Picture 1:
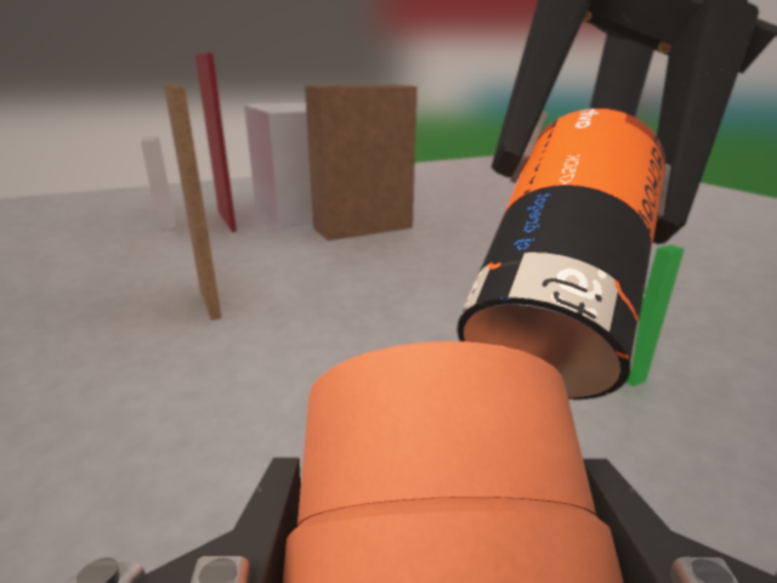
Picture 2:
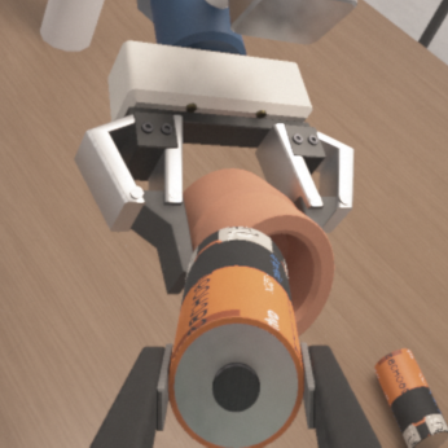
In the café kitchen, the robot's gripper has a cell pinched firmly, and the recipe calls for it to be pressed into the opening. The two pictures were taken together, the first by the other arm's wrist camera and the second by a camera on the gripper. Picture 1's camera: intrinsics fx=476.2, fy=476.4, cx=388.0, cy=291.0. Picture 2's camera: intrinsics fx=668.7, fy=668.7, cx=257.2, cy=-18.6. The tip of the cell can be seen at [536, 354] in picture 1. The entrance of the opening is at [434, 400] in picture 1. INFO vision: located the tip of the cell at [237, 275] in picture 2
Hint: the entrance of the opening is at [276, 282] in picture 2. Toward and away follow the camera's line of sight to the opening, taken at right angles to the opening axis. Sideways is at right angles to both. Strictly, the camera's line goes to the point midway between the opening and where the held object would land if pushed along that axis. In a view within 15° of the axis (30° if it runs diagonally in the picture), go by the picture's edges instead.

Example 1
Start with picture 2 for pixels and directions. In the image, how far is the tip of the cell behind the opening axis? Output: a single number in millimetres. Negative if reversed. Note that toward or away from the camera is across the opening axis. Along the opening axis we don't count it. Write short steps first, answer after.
Picture 2: tip at [237, 275], opening at [276, 282]
Picture 1: tip at [536, 354], opening at [434, 400]
Let g be the gap along the axis, d the offset away from picture 2's camera, and s the offset to the right in picture 2
s ≈ -7.7 mm
In picture 2 it looks -11.0 mm out along the axis: 0.62 g + 0.78 d + 0.02 s = -11.0
In picture 1 it looks 7.7 mm out along the axis: 0.93 g - 0.2 d + 0.31 s = 7.7
Solving: g = 6.7 mm, d = -19.2 mm
Final answer: -19.2
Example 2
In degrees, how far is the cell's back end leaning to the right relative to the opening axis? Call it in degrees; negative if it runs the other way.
-16
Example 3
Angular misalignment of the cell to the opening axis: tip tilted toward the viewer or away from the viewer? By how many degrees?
away, 20°
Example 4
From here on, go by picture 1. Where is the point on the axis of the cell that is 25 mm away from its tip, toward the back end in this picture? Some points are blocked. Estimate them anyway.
[564, 263]
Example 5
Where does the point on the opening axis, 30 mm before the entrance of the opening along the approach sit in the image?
[426, 277]
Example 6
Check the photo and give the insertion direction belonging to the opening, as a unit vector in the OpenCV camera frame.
[0.01, 0.82, -0.57]
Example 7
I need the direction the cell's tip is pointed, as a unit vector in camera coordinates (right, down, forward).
[-0.41, 0.74, -0.53]
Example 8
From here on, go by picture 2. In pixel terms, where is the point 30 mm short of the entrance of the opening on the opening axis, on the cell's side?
[321, 326]
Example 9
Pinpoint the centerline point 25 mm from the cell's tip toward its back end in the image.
[236, 312]
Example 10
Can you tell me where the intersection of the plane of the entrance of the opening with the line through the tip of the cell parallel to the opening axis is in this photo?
[228, 267]
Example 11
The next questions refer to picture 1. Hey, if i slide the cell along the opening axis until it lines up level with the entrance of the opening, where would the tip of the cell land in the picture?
[543, 387]
